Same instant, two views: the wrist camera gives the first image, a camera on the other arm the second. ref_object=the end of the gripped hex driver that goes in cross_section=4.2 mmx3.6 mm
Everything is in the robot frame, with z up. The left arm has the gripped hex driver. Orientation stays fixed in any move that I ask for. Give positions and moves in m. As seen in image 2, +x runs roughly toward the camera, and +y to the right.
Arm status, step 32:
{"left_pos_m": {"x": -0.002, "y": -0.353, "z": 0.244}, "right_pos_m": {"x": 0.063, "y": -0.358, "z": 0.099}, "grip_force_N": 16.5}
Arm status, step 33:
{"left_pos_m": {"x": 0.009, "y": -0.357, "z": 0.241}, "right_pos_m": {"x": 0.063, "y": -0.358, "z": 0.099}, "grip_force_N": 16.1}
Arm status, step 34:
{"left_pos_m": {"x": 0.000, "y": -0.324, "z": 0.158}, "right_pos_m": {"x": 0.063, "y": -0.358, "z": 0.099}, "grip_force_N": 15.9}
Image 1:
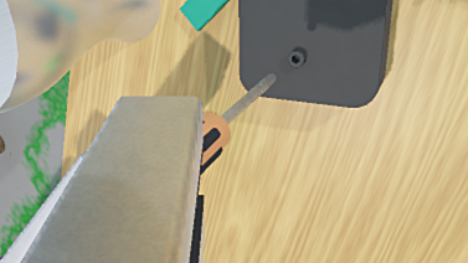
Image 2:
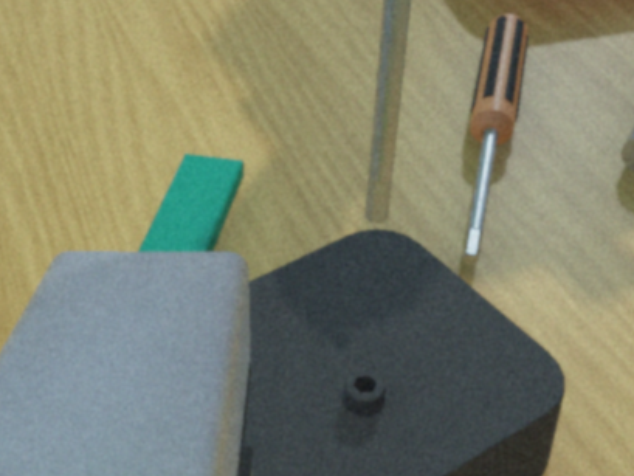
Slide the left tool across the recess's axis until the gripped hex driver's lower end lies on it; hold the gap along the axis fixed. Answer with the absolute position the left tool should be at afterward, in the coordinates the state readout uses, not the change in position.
{"x": 0.002, "y": -0.325, "z": 0.158}

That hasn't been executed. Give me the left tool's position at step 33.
{"x": 0.009, "y": -0.357, "z": 0.241}
